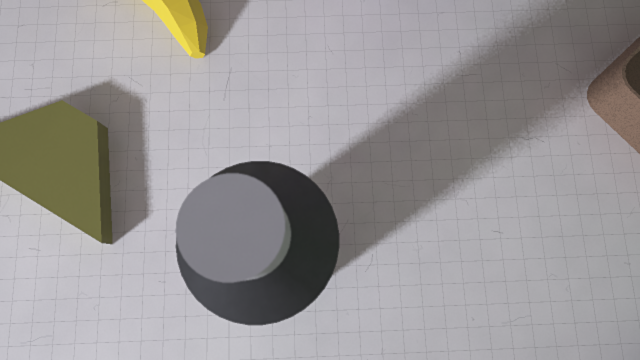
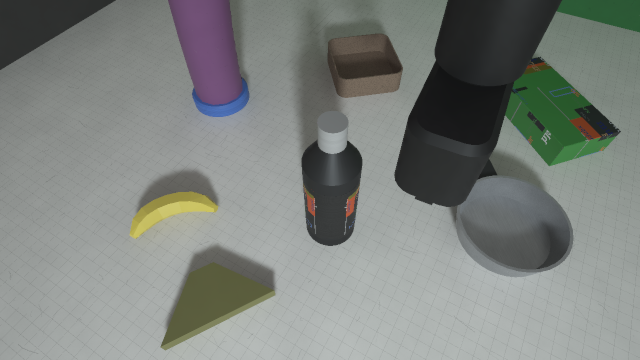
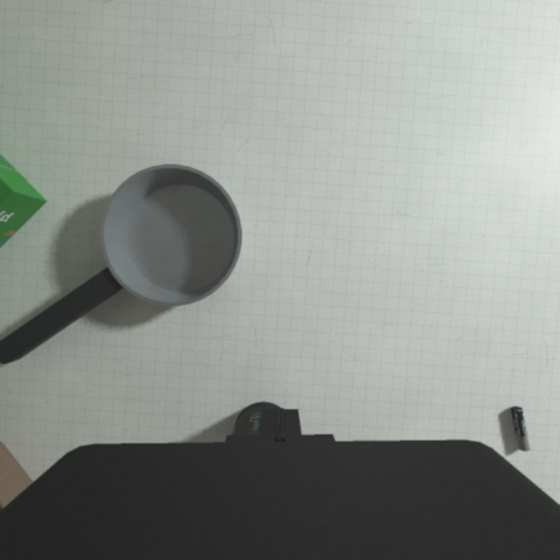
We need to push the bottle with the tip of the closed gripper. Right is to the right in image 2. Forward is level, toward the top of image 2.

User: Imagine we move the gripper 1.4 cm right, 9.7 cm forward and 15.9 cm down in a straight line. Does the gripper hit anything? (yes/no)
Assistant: no
